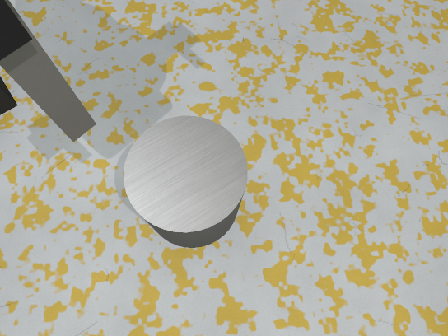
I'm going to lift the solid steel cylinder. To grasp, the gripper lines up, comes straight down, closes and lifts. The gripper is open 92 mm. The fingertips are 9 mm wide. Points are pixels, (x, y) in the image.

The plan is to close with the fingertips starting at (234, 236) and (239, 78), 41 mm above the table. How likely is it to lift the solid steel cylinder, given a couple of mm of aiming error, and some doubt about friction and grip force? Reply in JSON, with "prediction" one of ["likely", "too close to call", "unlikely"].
{"prediction": "unlikely"}
